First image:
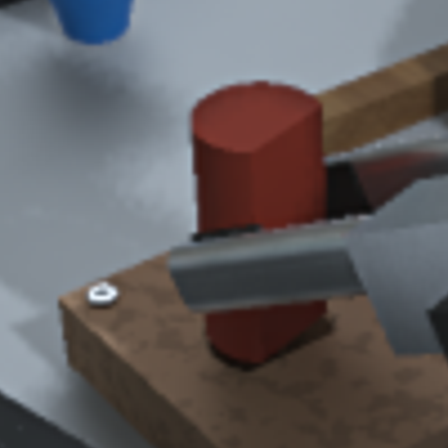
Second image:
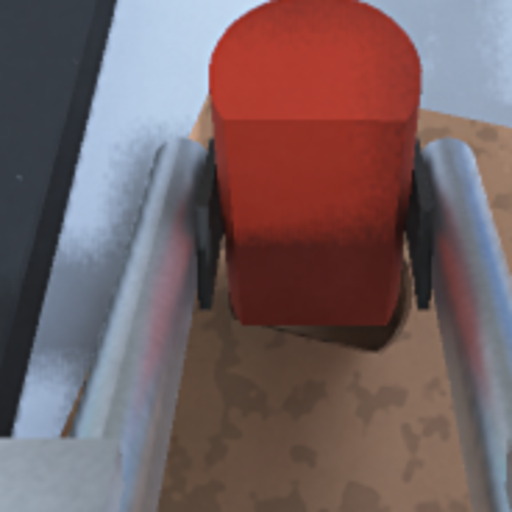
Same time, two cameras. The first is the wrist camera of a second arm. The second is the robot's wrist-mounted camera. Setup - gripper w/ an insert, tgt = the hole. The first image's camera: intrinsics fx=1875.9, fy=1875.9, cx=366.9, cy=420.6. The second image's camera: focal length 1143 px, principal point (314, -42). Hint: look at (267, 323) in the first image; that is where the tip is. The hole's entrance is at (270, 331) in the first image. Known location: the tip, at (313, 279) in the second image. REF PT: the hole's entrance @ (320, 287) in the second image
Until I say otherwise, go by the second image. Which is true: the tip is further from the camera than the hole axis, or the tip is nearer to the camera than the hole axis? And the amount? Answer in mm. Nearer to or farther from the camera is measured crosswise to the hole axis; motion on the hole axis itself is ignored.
nearer, 0.3 mm
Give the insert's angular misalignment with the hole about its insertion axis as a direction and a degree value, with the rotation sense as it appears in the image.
anticlockwise 15 deg
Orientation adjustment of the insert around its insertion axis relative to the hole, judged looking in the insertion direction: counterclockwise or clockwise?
clockwise
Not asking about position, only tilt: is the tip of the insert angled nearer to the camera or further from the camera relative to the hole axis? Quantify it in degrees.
further, 1°
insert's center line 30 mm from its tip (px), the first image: (259, 165)
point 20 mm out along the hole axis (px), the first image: (263, 228)
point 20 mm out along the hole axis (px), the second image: (321, 190)
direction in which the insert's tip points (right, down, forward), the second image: [0.00, 0.71, 0.71]
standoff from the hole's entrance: 2.1 mm
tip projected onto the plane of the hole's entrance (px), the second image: (313, 289)
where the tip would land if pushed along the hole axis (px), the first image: (268, 334)
